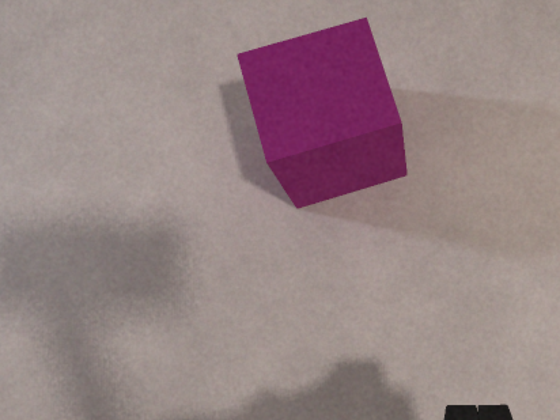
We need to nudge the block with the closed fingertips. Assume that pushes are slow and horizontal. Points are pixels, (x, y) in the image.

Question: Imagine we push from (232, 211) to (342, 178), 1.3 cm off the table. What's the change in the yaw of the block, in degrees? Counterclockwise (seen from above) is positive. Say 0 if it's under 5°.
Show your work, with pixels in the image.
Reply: In the image, it goes mostly right.
The center of mass is at (329, 120). Projected to the push's height, it's at (334, 133).
The push's line passes below the center of mass.
Pushing right, below the center of mass, turns it counterclockwise.
Answer: 41
